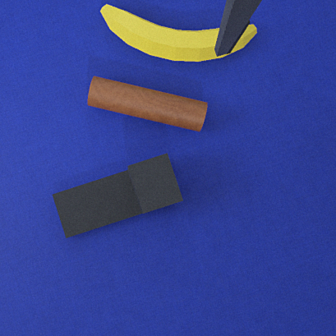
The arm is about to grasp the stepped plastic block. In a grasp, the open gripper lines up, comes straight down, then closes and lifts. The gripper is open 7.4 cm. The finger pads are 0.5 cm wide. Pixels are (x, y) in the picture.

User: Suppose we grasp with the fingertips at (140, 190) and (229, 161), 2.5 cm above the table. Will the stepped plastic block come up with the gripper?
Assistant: No
